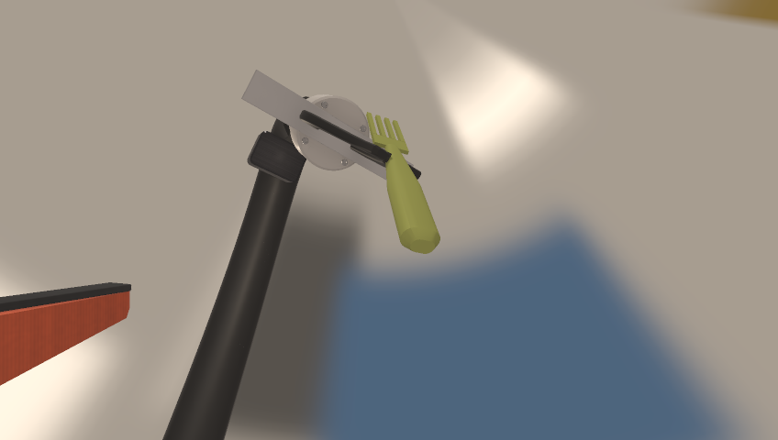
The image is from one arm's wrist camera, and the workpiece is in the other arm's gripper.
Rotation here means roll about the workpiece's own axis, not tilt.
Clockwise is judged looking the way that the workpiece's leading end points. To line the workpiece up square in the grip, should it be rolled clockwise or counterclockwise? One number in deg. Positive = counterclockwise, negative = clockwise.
16
